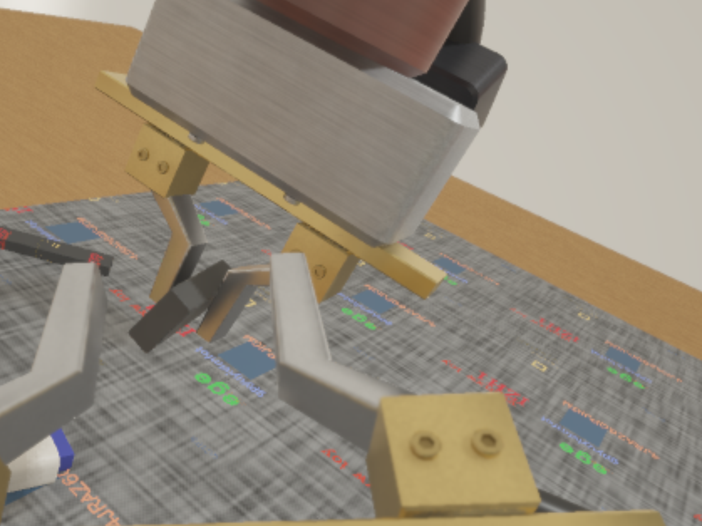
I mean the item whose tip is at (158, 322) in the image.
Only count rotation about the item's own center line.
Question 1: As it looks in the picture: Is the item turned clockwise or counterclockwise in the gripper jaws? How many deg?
18° clockwise

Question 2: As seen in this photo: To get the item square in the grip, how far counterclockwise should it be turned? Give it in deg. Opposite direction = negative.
18

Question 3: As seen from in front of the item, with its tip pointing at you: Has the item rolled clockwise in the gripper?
Yes

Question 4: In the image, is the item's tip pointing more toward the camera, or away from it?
Toward
